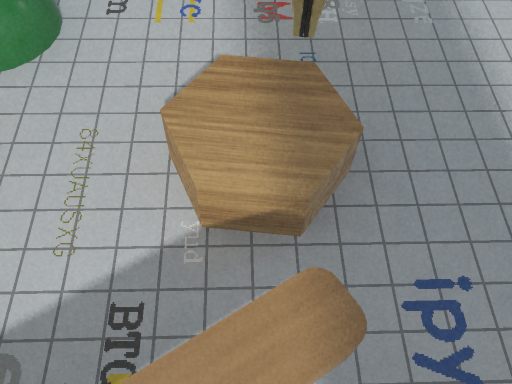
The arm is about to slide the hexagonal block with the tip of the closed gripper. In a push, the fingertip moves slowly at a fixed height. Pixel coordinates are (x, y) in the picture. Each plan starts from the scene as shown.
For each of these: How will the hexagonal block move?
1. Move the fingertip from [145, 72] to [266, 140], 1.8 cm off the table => It slides along with almost no turn.
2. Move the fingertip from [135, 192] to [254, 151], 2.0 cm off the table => It slides, and turns counterclockwise by about 15° (seen from above).
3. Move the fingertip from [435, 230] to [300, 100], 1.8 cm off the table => It slides, and turns counterclockwise by about 40° (seen from above).
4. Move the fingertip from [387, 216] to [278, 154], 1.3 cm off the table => It slides along with almost no turn.
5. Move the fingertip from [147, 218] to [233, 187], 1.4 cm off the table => It slides, and turns counterclockwise by about 15° (seen from above).
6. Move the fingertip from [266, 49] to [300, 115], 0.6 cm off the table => It slides, and turns clockwise by about 15° (seen from above).
